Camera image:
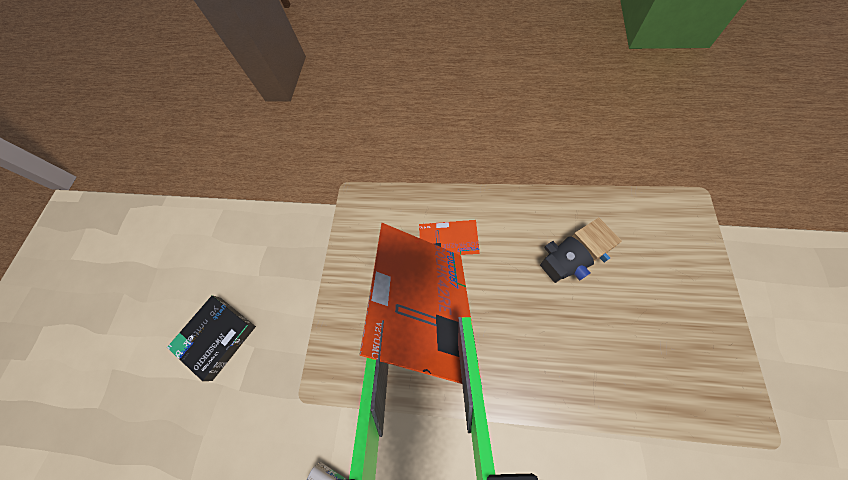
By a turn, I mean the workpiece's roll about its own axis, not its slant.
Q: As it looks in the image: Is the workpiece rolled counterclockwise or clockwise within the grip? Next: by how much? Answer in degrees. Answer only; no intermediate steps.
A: Clockwise, 31°
